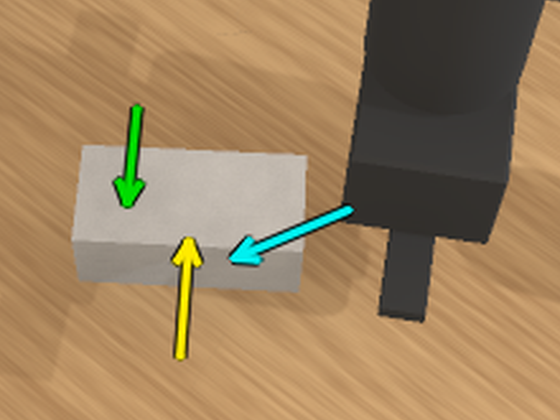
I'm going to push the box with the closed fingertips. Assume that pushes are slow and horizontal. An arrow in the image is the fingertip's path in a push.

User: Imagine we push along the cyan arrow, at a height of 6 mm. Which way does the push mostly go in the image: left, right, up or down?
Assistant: left

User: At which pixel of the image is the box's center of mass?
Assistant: [191, 218]

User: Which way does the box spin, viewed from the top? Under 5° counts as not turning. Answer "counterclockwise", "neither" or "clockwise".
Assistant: clockwise
